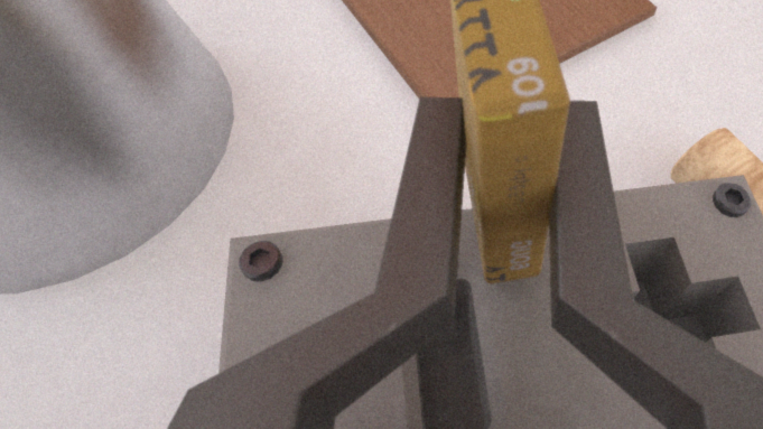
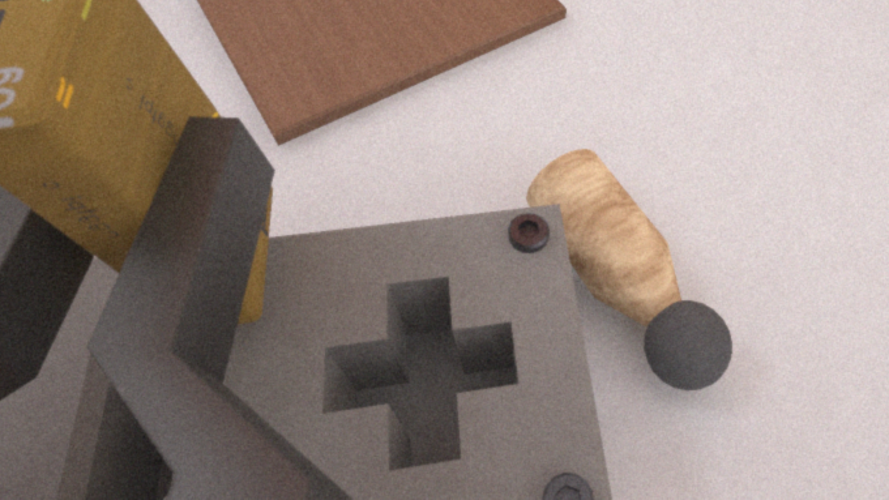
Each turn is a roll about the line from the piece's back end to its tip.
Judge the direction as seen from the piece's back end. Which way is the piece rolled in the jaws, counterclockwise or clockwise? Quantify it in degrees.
counterclockwise, 12 degrees
